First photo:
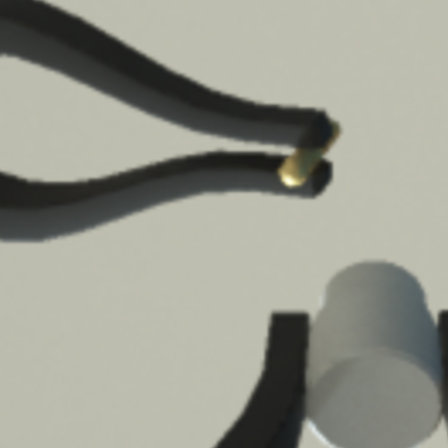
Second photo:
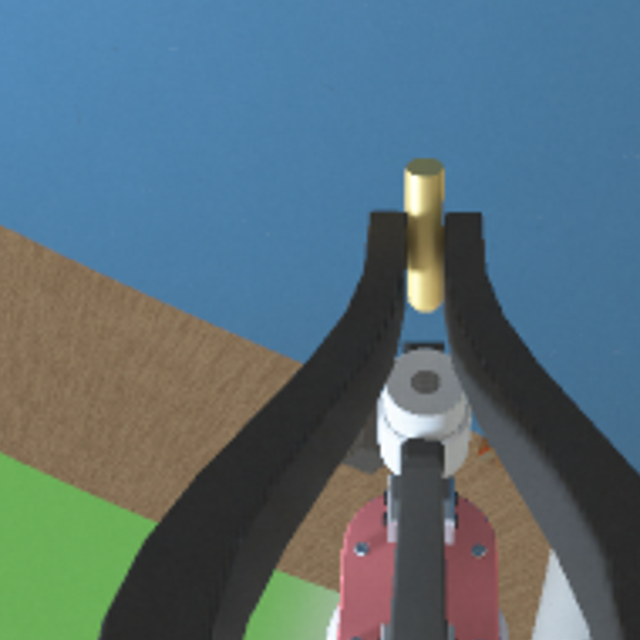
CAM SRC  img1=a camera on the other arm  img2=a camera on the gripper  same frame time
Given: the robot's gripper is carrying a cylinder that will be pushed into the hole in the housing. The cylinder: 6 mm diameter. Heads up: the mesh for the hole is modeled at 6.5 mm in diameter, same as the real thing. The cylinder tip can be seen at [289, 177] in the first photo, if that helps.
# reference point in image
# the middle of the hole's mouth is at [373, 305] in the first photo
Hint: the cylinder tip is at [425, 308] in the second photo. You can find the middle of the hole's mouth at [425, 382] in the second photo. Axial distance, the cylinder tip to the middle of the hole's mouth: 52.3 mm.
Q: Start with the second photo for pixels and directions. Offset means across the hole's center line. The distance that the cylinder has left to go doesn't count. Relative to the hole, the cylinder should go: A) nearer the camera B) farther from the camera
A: B
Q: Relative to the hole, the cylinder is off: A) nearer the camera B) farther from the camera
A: A
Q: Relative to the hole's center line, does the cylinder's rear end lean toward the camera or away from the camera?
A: away
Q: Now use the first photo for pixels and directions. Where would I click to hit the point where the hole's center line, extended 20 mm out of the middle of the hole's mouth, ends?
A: [373, 248]
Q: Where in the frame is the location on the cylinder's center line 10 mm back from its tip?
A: [304, 159]
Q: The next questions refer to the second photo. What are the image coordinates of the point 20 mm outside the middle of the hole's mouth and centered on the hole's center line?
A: [426, 330]
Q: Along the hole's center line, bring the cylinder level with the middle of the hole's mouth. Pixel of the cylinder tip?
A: [423, 452]
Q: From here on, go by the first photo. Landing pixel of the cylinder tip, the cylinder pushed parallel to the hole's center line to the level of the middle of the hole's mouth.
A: [270, 306]
